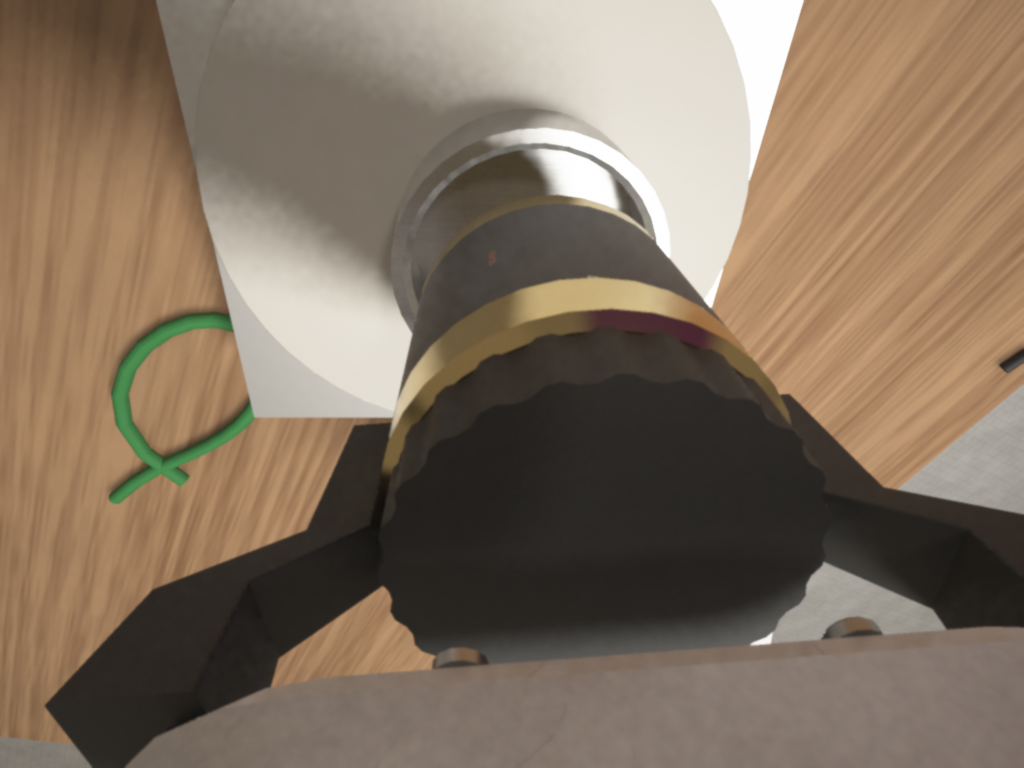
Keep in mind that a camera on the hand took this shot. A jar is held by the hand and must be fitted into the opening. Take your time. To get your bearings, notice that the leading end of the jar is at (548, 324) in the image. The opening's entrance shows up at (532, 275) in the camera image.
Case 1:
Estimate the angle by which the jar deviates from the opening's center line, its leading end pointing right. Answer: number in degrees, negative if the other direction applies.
+1
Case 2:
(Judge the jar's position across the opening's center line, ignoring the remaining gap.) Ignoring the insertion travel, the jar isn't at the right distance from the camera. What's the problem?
It's too far from the camera.
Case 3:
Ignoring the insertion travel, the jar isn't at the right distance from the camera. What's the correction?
Bring it closer to the camera.
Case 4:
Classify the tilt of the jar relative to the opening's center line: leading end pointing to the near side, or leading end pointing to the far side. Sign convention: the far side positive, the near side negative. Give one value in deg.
+6
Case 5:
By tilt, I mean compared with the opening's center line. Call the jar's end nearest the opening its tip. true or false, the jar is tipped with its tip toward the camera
false
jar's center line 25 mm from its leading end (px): (559, 374)
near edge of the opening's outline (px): (500, 156)
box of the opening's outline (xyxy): [411, 152, 650, 373]
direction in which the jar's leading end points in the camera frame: [-0.04, -0.51, 0.86]
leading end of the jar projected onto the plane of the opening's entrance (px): (536, 279)
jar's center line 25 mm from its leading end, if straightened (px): (564, 384)
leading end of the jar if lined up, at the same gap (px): (543, 320)
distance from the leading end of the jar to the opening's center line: 1.8 mm
